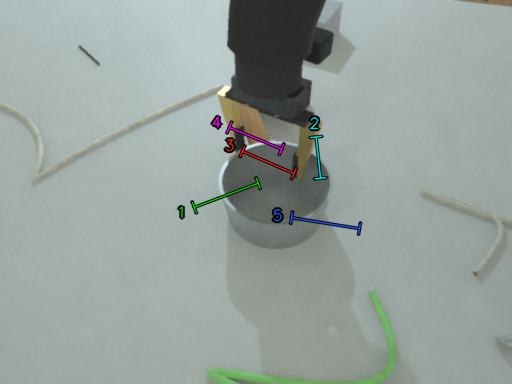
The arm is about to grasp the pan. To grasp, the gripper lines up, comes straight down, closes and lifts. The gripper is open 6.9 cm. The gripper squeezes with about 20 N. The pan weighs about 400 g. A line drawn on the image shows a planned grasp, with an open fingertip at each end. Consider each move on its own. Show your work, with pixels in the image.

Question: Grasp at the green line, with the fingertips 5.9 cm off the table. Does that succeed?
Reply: Open fingertips: (194, 207) and (258, 183)
Way in: clear.
Between the pads: nothing. They close 0.8 cm short of it.
Answer: No

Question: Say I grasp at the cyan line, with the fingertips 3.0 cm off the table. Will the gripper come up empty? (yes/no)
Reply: Open fingertips: (320, 178) and (316, 136)
Way in: a finger hits the pan at (327, 168).
Answer: yes
